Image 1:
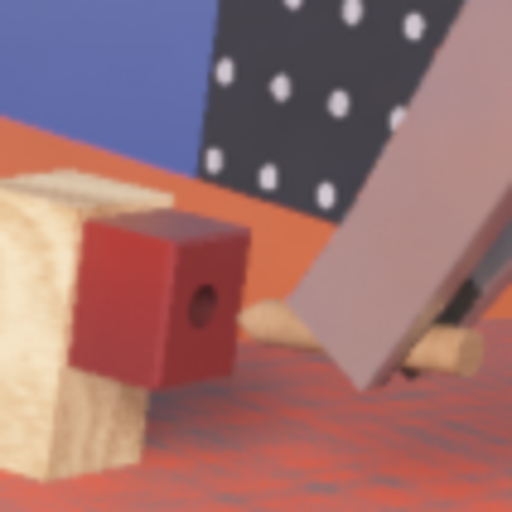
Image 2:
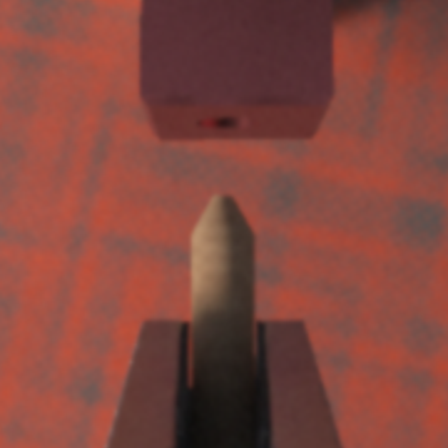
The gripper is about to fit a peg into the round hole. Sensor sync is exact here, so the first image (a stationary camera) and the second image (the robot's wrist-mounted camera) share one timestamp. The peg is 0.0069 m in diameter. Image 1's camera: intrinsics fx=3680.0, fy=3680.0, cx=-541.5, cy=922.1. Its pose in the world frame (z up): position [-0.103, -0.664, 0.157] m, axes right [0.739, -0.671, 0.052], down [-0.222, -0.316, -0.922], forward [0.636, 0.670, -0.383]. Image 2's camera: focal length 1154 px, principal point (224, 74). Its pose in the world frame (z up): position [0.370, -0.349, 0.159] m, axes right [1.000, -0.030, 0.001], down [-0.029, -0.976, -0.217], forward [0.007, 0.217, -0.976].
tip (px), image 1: (243, 318)
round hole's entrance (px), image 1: (202, 306)
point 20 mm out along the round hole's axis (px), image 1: (306, 333)
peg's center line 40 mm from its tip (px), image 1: (462, 352)
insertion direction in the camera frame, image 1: [-0.65, -0.32, 0.69]
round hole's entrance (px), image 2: (227, 123)
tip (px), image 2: (223, 196)
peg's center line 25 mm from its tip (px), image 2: (223, 432)
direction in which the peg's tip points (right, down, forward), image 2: [0.00, -0.95, 0.30]
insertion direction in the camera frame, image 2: [-0.01, -0.98, 0.22]
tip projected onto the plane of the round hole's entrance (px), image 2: (222, 123)
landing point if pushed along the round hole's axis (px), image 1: (200, 307)

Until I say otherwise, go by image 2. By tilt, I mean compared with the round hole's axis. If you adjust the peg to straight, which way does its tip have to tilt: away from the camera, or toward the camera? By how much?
Toward the camera, 5 degrees

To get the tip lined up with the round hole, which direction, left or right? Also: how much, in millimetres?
right, 0.6 mm

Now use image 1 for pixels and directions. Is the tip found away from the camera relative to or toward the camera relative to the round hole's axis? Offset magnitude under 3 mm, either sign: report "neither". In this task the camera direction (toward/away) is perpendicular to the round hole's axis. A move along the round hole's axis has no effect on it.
neither
